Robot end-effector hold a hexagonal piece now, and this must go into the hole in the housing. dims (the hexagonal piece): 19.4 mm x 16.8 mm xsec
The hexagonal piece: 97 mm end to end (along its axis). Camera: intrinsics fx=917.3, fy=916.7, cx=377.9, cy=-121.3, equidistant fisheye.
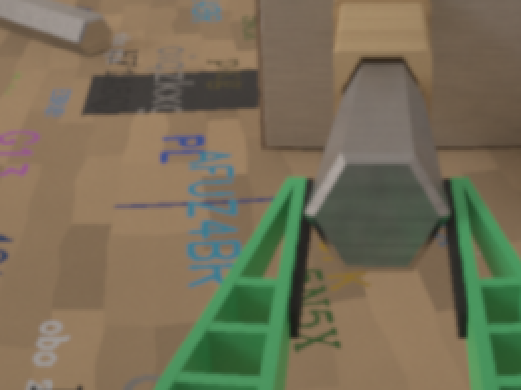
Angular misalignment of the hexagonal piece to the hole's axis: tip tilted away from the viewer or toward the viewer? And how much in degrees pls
13° away
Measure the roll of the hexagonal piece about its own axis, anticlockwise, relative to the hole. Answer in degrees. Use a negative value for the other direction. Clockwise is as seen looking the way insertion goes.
0
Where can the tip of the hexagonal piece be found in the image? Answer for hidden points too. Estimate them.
(382, 98)
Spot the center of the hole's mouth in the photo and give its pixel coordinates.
(382, 91)
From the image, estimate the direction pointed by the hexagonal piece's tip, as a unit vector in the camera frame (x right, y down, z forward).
[0.01, 0.07, 1.00]
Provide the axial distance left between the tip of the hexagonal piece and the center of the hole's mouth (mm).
4.4
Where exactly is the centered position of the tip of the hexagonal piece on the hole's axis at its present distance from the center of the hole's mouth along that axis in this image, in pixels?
(382, 98)
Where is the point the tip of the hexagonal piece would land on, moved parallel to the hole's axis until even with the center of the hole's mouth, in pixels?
(382, 91)
